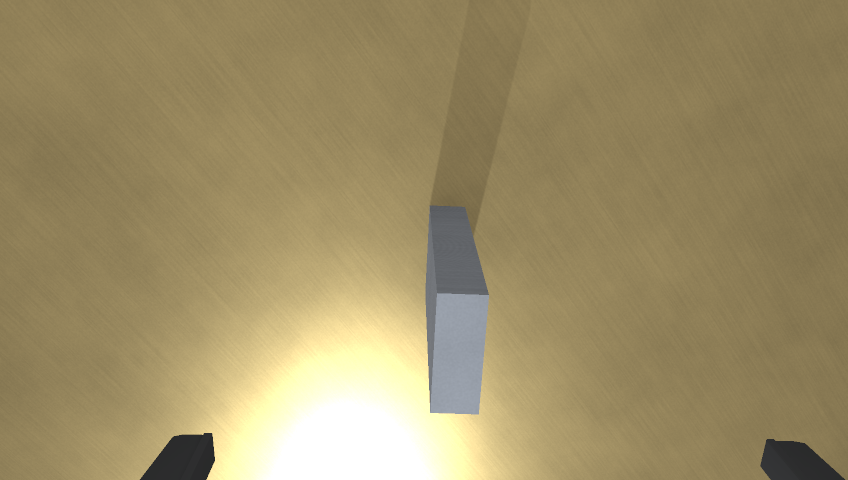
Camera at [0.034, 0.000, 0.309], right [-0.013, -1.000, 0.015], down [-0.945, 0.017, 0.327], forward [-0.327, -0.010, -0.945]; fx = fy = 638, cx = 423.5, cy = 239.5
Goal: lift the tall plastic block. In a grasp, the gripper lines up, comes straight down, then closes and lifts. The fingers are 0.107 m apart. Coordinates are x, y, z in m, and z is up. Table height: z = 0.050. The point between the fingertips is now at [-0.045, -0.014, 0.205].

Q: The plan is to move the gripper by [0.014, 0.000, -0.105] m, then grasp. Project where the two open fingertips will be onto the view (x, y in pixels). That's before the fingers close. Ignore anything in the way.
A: [299, 218] and [610, 223]

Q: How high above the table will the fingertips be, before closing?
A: 0.050 m

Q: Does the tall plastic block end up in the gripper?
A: No.

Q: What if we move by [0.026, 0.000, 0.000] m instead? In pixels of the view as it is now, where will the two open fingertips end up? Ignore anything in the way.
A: [197, 326] and [784, 335]

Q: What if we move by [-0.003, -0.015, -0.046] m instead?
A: [324, 345] and [727, 350]

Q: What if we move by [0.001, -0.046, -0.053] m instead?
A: [441, 315] and [830, 321]

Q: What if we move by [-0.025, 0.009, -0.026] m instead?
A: [221, 464] and [654, 469]
